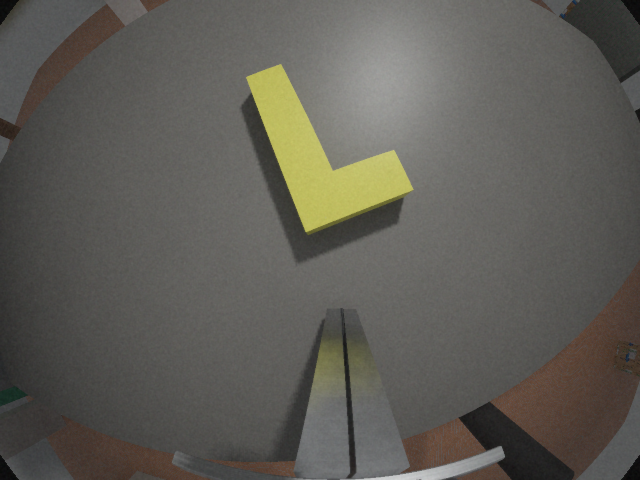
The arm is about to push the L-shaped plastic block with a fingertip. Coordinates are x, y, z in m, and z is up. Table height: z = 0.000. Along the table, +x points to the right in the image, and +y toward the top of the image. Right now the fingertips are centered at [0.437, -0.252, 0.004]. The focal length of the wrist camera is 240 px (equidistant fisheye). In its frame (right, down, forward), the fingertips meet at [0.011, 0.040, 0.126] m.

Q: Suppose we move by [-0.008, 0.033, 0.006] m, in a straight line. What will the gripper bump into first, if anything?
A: Nothing

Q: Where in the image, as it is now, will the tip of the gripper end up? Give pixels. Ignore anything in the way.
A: [327, 254]

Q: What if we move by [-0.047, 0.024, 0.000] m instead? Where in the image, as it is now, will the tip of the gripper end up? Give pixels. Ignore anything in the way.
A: [255, 270]

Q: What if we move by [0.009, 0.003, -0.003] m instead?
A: [356, 306]
